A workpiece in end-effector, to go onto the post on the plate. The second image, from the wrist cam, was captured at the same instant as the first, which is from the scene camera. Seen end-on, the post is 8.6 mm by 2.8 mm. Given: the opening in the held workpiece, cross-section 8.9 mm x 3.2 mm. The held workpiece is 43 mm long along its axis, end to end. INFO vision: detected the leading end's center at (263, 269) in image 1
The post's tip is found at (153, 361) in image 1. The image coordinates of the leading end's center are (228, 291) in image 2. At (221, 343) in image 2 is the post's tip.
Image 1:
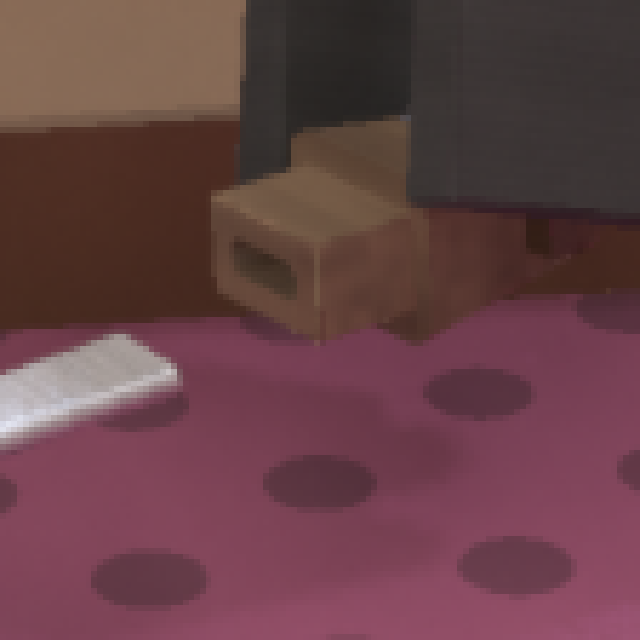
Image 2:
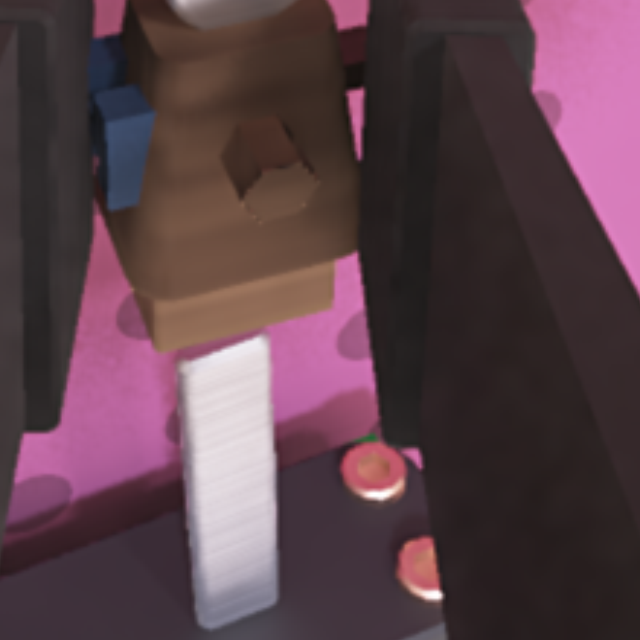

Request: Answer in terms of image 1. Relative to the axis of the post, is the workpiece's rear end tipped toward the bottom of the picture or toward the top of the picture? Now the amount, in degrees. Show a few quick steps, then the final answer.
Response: Leading end at (263, 269)
10 mm back along its center line: (366, 235)
If it were straight, that would be at (363, 234)
The difference has a component of 2.1 px toward the bottom of the picture
At about 12.72 px/mm, that's 2.1 / 12.72 = 0.2 mm
Its rear end leans asin(0.2 / 10) = 1° that way, so its leading end points toward the top of the picture
=> 1° down
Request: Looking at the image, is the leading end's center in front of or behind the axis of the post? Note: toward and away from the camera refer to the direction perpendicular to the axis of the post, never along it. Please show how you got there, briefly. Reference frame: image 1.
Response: Image 1: leading end at (263, 269), post at (153, 361)
Image 2: leading end at (228, 291), post at (221, 343)
Let g be the gap along the axis, d the offset away from image 1's camera, and s the offset downward in image 1
s ≈ -3.9 mm
In image 1 it looks 10.6 mm out along the axis: 0.85 g - 0.53 d = 10.6
In image 2 it looks 0.7 mm across the axis (right is positive): -0.98 d + 0.2 s = 0.7
Solving: g = 11.5 mm, d = -1.5 mm
=> in front
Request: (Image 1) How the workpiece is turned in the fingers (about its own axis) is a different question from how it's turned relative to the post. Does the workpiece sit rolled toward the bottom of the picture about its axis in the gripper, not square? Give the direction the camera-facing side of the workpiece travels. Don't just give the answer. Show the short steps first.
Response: Across its leading end, its midline runs from (260, 218) to (266, 319)
Square in the fingers, that would run from (250, 216) to (277, 321)
So it's rolled about 20° toward the bottom of the picture
=> yes
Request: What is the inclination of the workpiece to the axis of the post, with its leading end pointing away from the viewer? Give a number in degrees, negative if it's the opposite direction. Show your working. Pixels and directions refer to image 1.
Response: Leading end at (263, 269)
10 mm back along its center line: (366, 235)
If it were straight, that would be at (363, 234)
The difference has a component of 2.6 px toward the viewer
At about 7.15 px/mm, that's 2.6 / 7.15 = 0.4 mm
Its rear end leans asin(0.4 / 10) = 2° that way, so its leading end points away from the viewer
=> 2
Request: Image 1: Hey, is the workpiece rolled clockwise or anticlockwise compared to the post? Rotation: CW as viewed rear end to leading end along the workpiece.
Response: clockwise
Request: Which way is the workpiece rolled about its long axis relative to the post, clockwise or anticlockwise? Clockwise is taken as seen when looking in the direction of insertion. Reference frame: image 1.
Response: clockwise
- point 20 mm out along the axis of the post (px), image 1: (354, 289)
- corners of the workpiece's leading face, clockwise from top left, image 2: (123, 273), (295, 230), (335, 310), (156, 357)
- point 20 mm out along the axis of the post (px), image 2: (212, 176)
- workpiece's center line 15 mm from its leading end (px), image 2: (229, 153)
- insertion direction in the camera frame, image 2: [0.08, 0.78, 0.62]
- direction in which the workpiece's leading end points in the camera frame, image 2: [0.04, 0.79, 0.61]
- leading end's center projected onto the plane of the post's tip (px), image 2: (233, 383)
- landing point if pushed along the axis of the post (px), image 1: (146, 310)
